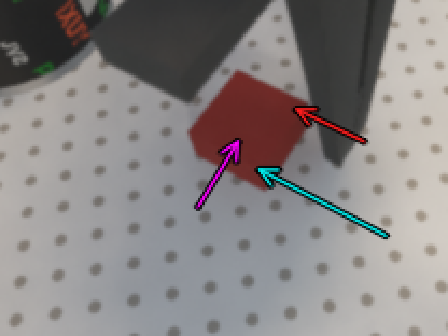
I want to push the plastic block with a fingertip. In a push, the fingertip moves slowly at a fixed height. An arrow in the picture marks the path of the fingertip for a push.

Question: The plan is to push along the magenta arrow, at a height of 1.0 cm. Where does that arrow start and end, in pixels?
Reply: From (198, 207) to (237, 142)

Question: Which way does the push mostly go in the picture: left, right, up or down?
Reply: up

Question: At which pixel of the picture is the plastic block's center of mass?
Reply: (250, 129)

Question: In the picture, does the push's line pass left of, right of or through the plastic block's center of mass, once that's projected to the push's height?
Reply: Through it

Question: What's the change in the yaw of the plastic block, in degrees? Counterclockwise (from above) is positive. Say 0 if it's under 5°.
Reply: 0
